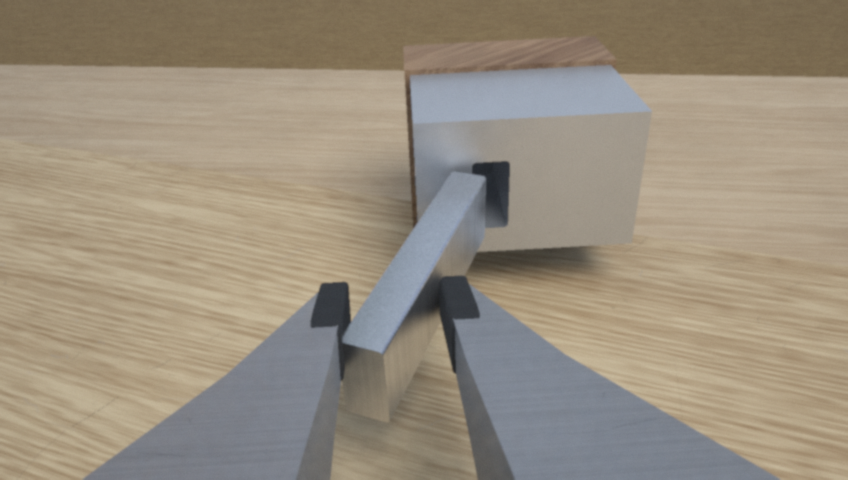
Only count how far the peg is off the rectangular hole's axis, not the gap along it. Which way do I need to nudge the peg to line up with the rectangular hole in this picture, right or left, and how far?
Right, 7.2 mm

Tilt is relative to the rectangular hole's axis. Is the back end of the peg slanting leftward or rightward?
It slants leftward.

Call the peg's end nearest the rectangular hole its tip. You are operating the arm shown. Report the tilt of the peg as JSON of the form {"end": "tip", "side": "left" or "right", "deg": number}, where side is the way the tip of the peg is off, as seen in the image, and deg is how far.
{"end": "tip", "side": "right", "deg": 23}

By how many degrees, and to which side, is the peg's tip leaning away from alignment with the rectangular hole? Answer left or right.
23 degrees, right
